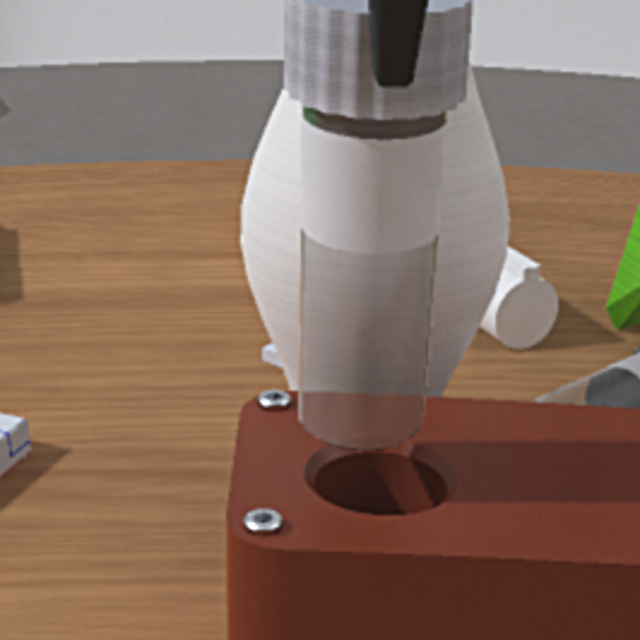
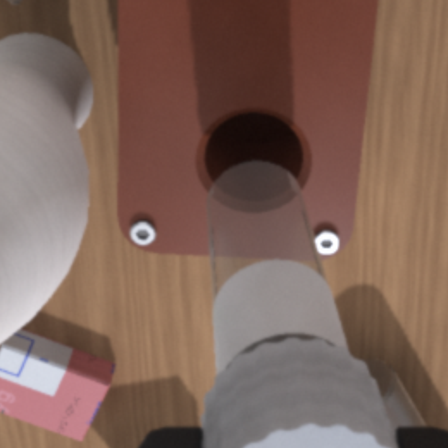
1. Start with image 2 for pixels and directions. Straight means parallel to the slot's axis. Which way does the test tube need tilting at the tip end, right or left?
Right
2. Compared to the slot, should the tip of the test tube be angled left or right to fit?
Right.
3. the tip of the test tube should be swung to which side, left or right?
right
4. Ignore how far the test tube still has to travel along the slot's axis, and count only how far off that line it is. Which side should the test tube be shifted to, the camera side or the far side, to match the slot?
The camera side, 3.7 mm.
